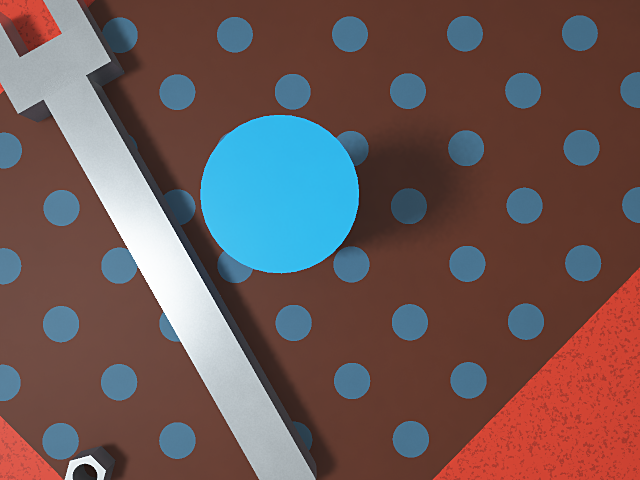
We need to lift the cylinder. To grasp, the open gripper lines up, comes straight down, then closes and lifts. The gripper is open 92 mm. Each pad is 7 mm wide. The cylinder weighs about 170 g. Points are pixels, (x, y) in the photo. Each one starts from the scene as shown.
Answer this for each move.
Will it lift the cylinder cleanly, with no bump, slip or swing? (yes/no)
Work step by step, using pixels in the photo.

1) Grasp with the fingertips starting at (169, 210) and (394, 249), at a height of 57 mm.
Way in: clear.
The fingers overlap it by 30 mm from their tips.
Width at the pads: 49 mm
Once gripped, the pads press on it about 15° from head-on.
Weight: about 170 g
Center of mass: (289, 206), 11 mm horizontally from the middle of where it's gripped
The pads can hold that.
Answer: yes

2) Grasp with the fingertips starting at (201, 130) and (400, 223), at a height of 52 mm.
Way in: clear.
The fingers overlap it by 35 mm from their tips.
Width at the pads: 48 mm
Once gripped, the pads press on it about 15° from head-on.
Weight: about 170 g
Center of mass: (289, 206), 13 mm horizontally from the middle of where it's gripped
The pads can hold that.
Answer: yes

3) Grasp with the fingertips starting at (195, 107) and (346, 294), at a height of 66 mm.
Way in: clear.
The fingers overlap it by 21 mm from their tips.
Width at the pads: 52 mm
Once gripped, the pads press on it head-on.
Weight: about 170 g
Center of mass: (289, 206), 4 mm horizontally from the middle of where it's gripped
The pads can hold that.
Answer: yes
